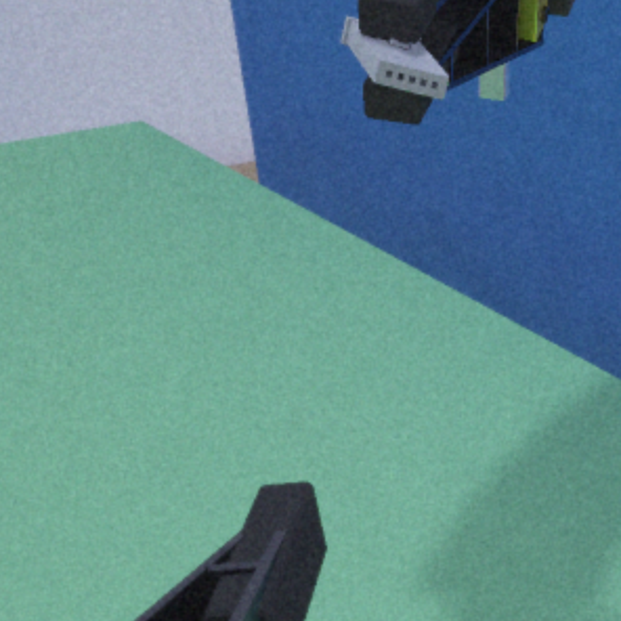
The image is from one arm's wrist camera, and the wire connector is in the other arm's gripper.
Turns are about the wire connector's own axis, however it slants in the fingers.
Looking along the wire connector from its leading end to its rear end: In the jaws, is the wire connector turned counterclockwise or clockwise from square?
Clockwise
